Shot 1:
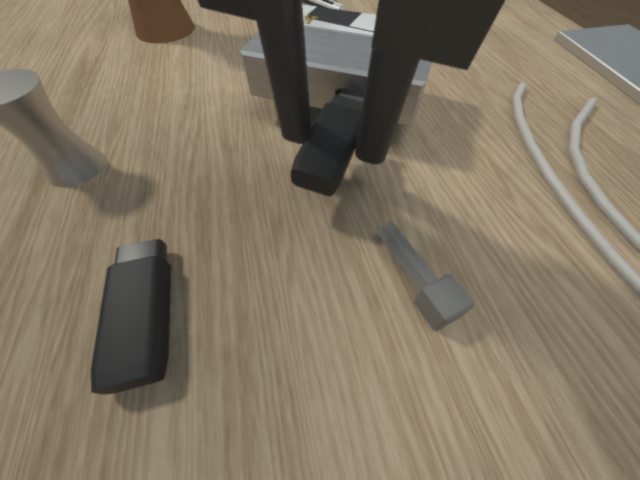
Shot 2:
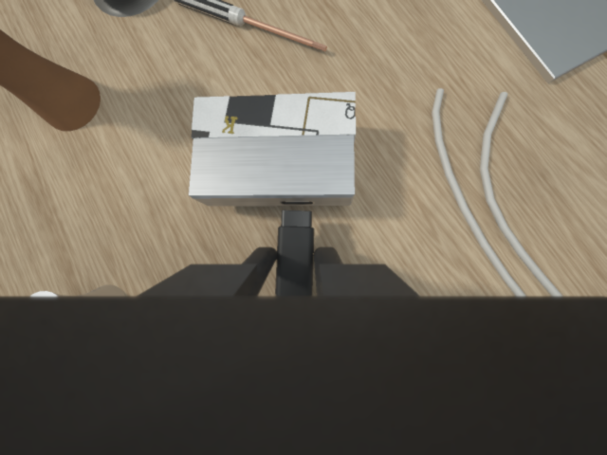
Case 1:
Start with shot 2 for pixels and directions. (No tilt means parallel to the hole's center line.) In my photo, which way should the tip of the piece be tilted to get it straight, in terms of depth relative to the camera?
Away from the camera
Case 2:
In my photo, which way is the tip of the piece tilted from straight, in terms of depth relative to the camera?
Toward the camera
